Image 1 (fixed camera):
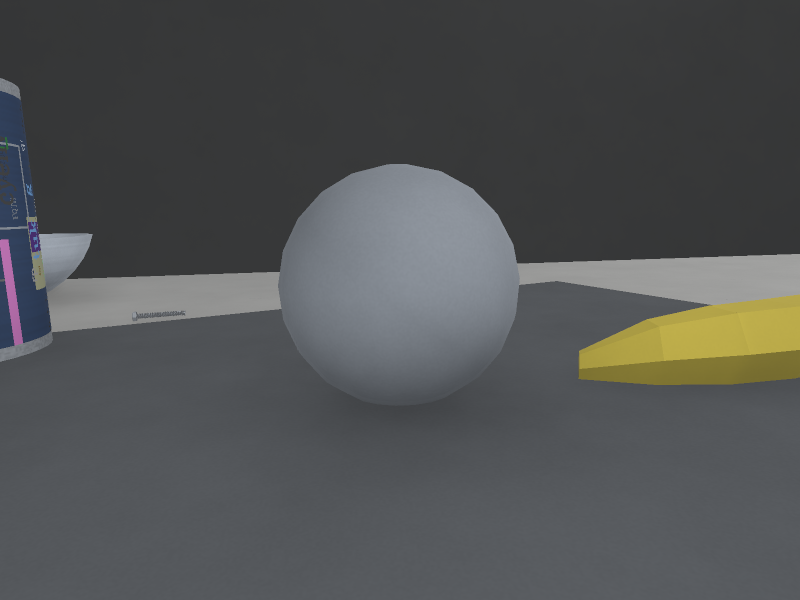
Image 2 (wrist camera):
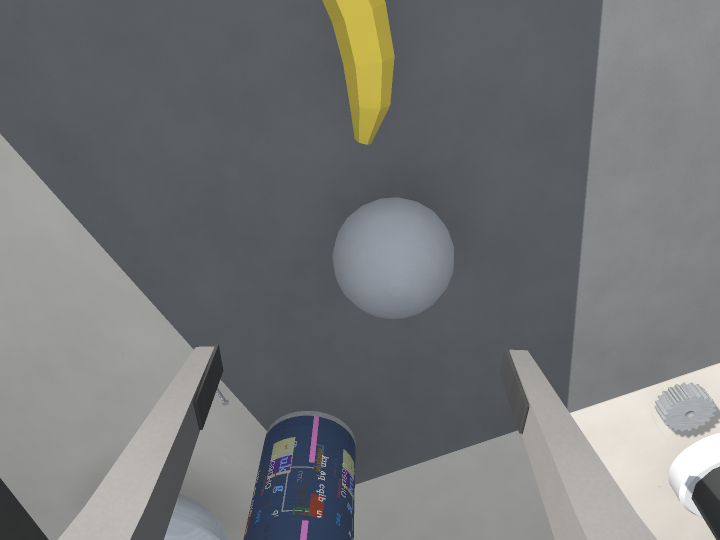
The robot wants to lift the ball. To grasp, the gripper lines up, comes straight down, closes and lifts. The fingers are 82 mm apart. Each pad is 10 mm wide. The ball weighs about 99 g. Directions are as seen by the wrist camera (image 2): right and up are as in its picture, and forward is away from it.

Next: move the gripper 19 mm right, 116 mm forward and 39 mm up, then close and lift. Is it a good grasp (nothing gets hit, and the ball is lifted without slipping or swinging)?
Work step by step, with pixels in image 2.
Open fingertips: [317, 244] and [475, 245]
Their height above the table: 50 mm
Way in: clear.
The fingers overlap it by 16 mm from their tips.
They meet a corner or a slope.
That's too steep for friction to hold.
Answer: No
